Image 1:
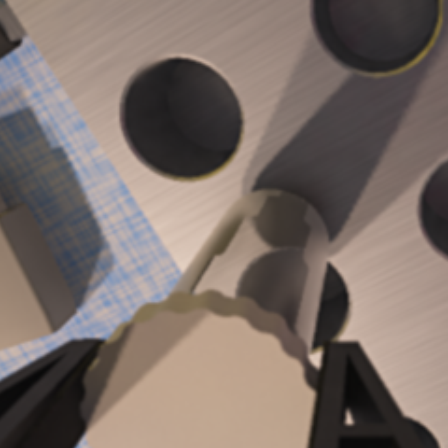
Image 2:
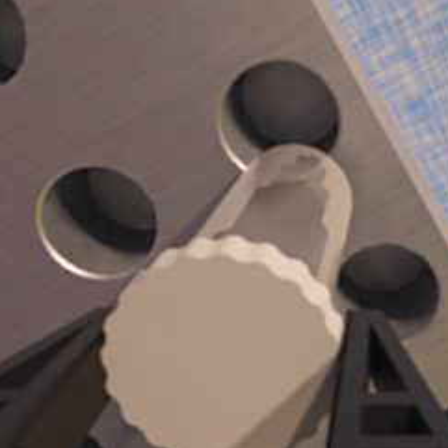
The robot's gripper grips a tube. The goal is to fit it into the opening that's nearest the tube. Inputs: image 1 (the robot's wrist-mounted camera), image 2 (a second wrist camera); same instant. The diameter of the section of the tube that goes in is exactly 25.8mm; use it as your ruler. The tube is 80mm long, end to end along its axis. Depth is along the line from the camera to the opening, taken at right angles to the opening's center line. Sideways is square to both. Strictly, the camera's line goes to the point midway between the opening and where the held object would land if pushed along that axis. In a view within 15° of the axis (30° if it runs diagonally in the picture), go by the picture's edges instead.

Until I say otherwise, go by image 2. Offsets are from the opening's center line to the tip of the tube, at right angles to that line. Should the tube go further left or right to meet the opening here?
left
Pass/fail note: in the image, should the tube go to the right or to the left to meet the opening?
To the left
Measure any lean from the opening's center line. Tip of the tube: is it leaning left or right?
Right.
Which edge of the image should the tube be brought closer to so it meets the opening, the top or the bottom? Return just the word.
top
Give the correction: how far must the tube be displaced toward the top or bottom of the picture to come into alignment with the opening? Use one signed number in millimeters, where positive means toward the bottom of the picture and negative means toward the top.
-17 mm
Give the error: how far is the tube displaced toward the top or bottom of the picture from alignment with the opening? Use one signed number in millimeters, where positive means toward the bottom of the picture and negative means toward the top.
+17 mm
